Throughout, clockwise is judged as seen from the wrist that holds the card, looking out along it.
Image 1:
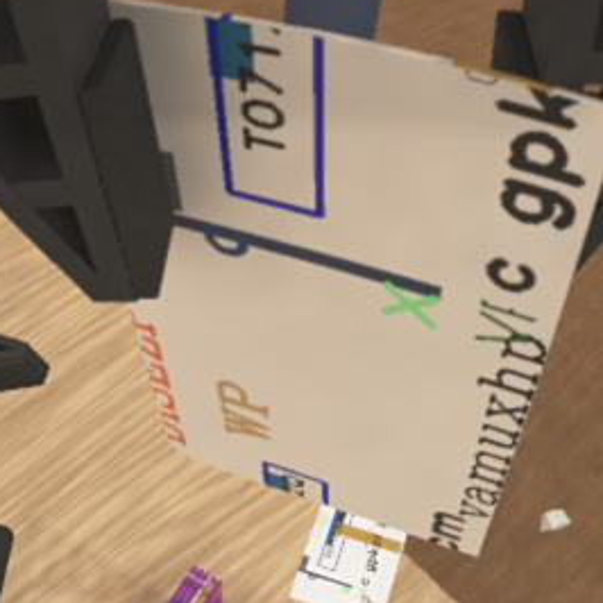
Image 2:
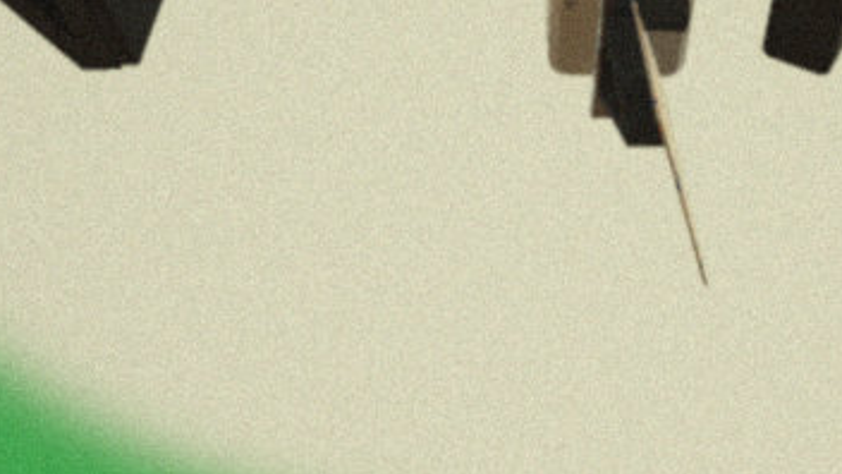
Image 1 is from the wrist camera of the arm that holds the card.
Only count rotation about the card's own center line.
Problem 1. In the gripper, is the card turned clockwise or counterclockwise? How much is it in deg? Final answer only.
20° clockwise
